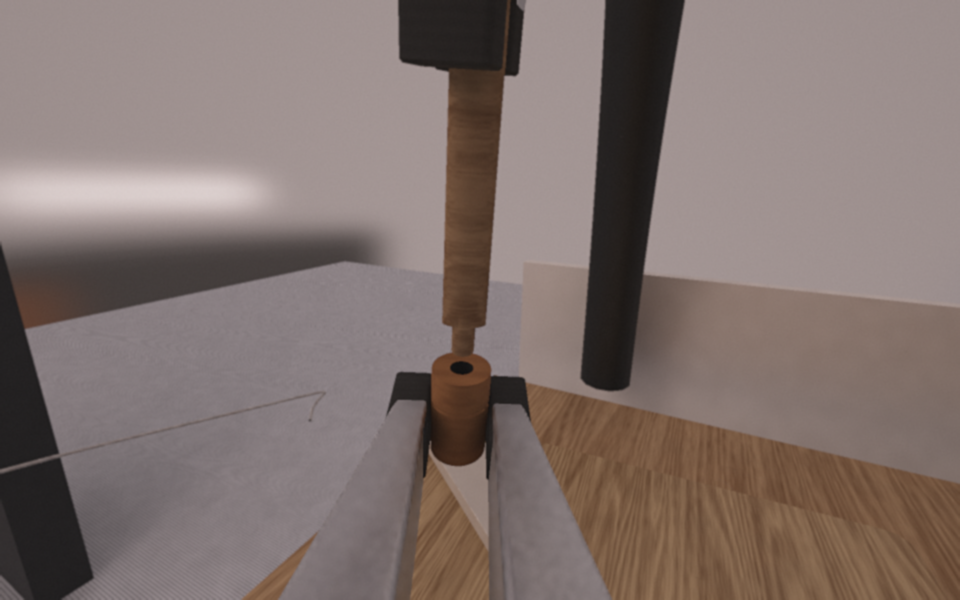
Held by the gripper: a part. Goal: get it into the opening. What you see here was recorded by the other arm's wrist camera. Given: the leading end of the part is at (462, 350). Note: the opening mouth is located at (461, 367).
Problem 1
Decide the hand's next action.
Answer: It's lined up and straight, so slide it straight in.

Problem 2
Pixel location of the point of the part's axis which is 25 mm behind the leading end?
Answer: (468, 243)

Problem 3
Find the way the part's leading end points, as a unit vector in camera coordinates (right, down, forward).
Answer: [-0.06, 0.90, 0.42]

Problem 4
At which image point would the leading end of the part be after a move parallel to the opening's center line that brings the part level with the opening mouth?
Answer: (461, 367)
